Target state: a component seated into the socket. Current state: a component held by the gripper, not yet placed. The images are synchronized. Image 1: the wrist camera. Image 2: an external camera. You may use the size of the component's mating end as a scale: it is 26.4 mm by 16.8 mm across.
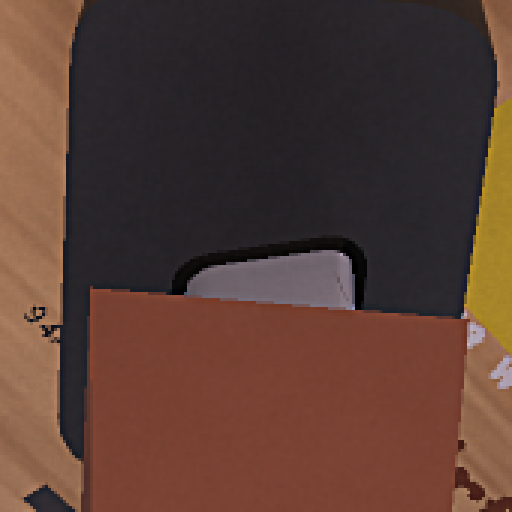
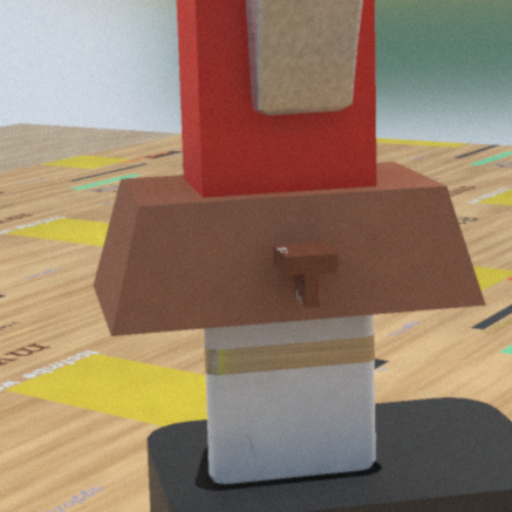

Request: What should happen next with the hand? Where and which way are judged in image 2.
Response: It's lined up and straight, so push it straight in.
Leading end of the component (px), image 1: (262, 343)
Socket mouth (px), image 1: (262, 347)
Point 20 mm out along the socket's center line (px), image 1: (256, 503)
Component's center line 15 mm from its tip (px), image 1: (258, 456)
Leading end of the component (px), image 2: (284, 457)
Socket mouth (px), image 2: (279, 459)
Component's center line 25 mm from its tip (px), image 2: (280, 306)
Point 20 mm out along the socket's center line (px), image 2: (276, 338)
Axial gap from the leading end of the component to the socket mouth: 0.2 mm
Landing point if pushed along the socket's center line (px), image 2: (284, 458)
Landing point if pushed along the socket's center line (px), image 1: (263, 342)
